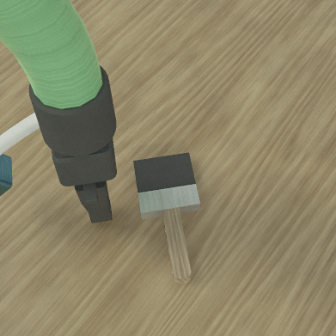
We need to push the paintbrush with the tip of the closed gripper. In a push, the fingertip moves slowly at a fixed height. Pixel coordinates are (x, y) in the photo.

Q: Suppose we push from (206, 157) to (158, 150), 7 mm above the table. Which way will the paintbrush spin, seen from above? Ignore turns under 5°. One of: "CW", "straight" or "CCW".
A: CCW

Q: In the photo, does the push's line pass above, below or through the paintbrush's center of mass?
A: Above it

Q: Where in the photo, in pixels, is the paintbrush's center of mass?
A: (169, 203)
